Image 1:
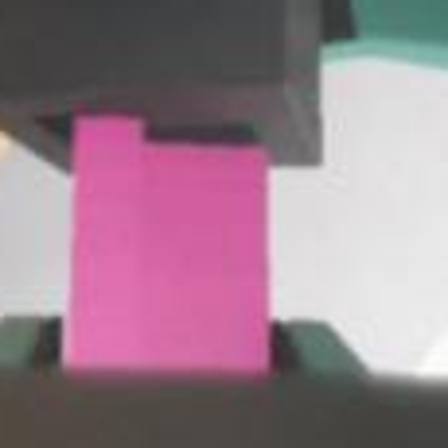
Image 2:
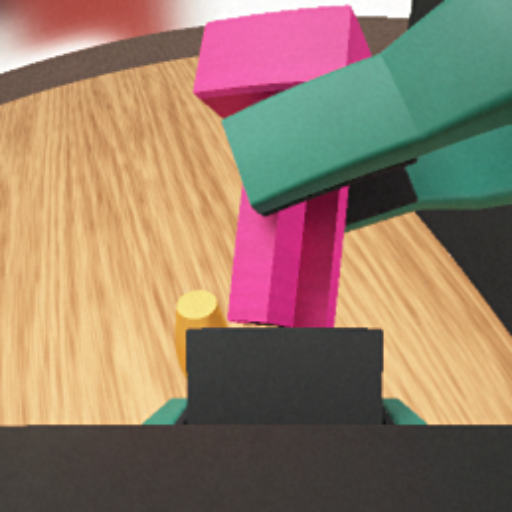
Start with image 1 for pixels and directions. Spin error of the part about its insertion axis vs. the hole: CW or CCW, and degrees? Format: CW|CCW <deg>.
CW 19.6
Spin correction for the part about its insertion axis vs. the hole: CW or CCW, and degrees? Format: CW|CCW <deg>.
CCW 19.6
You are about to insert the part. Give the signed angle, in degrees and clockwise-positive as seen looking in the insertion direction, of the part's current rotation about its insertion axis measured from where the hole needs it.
+19.6°
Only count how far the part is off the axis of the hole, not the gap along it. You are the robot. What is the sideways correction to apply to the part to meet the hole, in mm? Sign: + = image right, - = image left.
-1.3 mm
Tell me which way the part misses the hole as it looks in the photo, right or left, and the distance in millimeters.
Right, 1.3 millimeters
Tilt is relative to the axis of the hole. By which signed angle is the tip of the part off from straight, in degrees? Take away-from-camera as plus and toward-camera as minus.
+6.2°
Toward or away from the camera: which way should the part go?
Toward the camera
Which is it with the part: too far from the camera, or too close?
Too far from the camera, 2.8 mm.
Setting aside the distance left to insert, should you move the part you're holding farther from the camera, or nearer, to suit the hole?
Nearer
